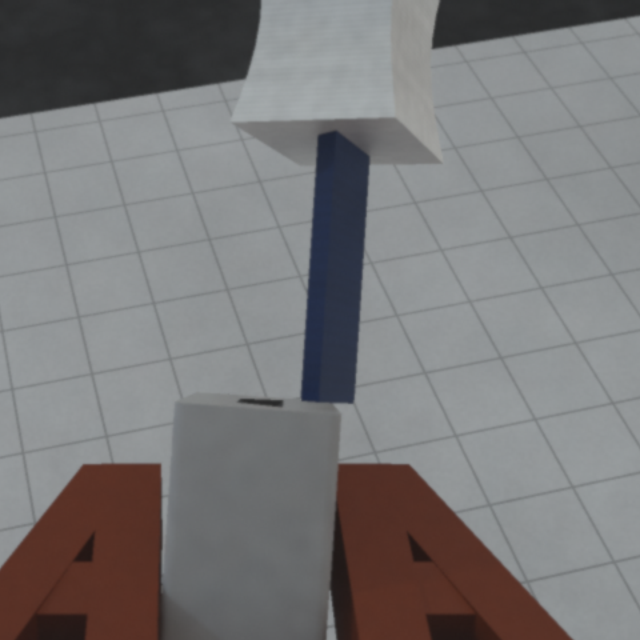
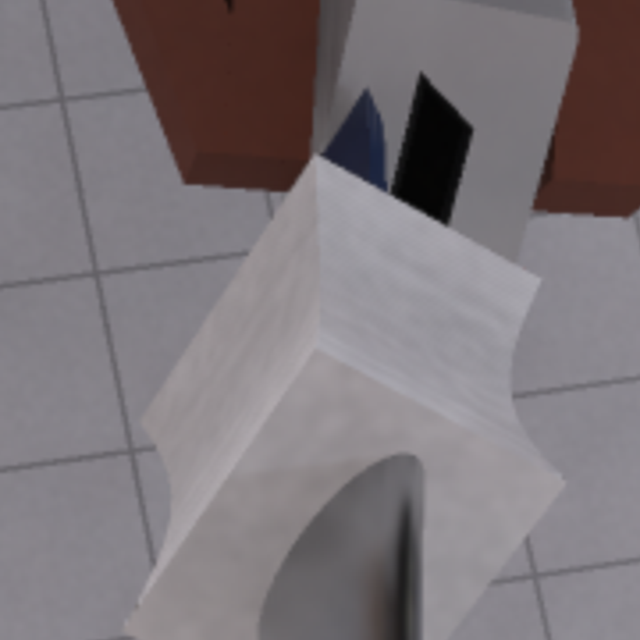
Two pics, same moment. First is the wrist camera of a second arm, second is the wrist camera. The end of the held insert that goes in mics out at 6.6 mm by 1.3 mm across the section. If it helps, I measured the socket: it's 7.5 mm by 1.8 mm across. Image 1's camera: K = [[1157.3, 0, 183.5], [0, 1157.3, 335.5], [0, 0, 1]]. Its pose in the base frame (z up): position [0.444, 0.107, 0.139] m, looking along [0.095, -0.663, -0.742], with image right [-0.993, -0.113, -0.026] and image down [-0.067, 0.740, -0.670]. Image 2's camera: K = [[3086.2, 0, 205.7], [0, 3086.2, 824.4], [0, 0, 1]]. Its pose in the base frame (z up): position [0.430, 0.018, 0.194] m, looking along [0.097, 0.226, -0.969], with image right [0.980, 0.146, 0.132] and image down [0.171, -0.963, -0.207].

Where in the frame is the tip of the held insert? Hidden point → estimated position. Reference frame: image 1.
(325, 402)
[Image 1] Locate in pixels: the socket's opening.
(260, 401)
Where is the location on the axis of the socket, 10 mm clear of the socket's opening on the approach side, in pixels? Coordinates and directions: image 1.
(273, 217)
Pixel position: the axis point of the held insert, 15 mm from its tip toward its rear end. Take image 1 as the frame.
(343, 125)
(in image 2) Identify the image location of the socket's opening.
(424, 189)
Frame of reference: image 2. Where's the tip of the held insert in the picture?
(334, 165)
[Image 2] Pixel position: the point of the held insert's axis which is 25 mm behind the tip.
(339, 530)
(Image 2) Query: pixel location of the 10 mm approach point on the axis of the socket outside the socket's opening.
(434, 311)
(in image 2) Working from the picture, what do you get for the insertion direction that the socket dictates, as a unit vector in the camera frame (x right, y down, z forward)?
[0.02, -0.59, 0.81]
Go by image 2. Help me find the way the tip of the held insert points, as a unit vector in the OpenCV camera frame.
[0.03, -0.61, 0.79]
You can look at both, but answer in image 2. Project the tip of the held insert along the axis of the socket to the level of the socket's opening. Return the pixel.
(334, 162)
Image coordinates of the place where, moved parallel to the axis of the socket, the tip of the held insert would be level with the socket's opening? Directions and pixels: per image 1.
(325, 406)
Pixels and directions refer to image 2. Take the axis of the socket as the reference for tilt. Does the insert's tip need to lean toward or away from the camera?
It needs to lean away from the camera.
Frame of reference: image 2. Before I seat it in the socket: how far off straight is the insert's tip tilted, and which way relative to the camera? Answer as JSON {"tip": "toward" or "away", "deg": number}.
{"tip": "toward", "deg": 1.7}
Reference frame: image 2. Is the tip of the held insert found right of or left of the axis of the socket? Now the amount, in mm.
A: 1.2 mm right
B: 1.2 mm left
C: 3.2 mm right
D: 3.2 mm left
D
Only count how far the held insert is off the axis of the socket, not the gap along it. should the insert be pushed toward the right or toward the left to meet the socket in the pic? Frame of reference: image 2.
toward the right
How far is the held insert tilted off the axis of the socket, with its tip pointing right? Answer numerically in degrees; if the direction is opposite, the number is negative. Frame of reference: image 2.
0.4
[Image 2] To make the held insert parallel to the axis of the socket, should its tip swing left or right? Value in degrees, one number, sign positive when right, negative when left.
-0.4
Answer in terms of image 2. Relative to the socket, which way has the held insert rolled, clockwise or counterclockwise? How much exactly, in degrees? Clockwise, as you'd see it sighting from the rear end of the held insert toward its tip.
clockwise, 19.2 degrees
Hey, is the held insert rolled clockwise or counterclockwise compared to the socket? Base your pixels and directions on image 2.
clockwise
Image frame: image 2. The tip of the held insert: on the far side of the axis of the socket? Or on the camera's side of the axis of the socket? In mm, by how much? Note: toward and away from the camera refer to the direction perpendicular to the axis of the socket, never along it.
camera's side, 1.3 mm
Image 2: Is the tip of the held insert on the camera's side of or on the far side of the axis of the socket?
camera's side
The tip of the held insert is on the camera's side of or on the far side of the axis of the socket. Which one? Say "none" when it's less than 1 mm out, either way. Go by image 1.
none
